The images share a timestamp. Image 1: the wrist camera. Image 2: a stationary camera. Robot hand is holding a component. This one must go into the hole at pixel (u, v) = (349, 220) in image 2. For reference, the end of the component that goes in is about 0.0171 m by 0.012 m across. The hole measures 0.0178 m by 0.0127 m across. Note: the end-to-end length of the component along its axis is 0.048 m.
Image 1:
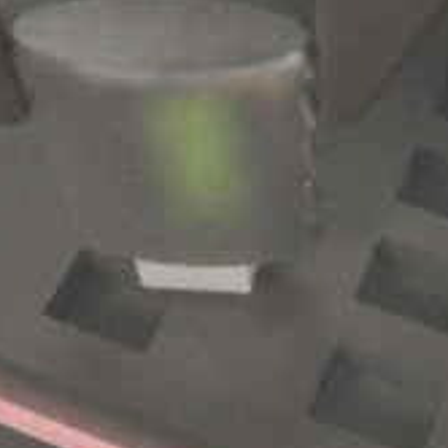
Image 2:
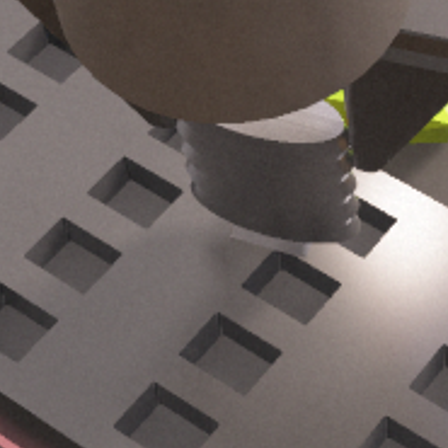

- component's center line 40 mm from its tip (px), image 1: (168, 78)
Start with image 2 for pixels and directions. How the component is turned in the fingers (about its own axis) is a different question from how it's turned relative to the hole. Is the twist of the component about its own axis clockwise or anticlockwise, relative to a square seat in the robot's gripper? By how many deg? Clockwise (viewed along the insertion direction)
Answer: clockwise, 4°
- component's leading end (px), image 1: (203, 259)
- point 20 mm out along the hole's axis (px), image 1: (89, 234)
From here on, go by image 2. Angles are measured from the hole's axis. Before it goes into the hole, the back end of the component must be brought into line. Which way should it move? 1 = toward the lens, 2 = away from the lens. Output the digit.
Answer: 2
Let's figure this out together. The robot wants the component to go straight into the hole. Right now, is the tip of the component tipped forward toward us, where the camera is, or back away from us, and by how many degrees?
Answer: Back away from us, 6 degrees.
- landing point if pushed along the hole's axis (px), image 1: (204, 265)
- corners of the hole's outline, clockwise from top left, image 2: (334, 182), (399, 219), (364, 259), (298, 221)
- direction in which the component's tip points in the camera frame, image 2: [0.00, 0.56, 0.83]
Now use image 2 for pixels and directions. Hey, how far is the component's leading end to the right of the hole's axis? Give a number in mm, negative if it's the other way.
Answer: -15.2
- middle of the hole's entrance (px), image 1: (112, 298)
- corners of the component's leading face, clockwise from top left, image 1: (160, 227), (258, 233), (249, 292), (145, 286)
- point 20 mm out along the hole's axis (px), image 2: (342, 164)
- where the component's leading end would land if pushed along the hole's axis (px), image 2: (279, 231)
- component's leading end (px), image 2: (278, 226)
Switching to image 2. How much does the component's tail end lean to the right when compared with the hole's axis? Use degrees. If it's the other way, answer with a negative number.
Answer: 0
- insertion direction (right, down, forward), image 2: [0.02, 0.65, 0.76]
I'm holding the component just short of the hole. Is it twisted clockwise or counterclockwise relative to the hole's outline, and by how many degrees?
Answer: Counterclockwise, 16 degrees.
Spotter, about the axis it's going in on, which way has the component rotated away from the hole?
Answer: Counterclockwise
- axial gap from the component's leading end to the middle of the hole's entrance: 2.0 mm
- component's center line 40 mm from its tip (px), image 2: (261, 126)
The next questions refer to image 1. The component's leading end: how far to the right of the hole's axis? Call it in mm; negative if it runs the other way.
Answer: 15.1
